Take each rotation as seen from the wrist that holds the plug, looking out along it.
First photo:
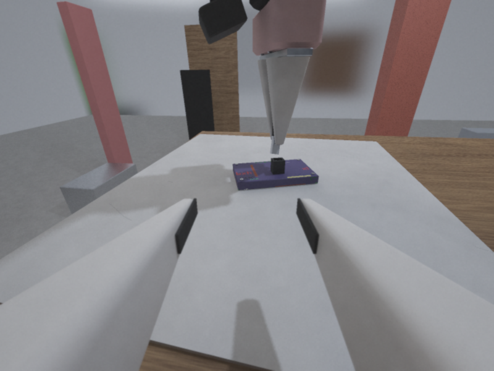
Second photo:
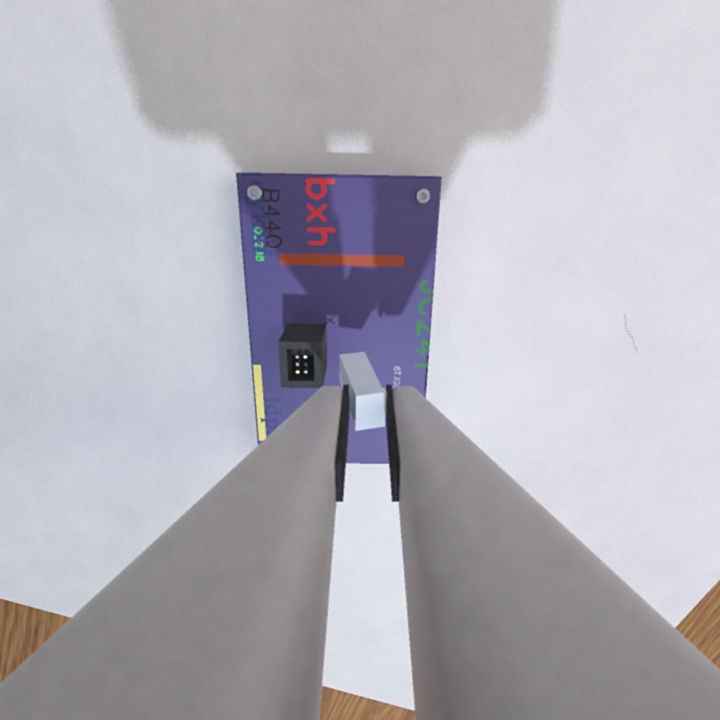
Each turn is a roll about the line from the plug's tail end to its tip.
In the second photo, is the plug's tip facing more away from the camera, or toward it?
Away

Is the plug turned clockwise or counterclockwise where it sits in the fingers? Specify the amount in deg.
Clockwise, 1 degree
